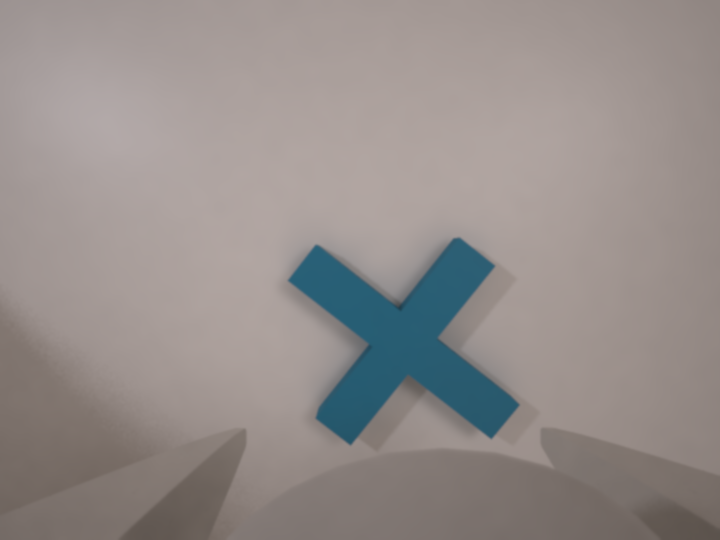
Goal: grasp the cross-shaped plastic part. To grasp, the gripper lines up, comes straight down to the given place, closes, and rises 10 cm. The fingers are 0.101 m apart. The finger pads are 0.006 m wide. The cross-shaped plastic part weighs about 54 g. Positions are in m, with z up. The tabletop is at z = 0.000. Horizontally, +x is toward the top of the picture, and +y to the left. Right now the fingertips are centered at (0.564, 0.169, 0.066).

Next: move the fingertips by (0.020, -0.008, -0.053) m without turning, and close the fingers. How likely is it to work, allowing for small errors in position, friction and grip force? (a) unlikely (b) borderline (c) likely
b

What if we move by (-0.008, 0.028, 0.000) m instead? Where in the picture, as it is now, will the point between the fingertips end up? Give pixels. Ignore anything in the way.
(312, 459)

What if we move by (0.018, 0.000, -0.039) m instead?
(385, 354)
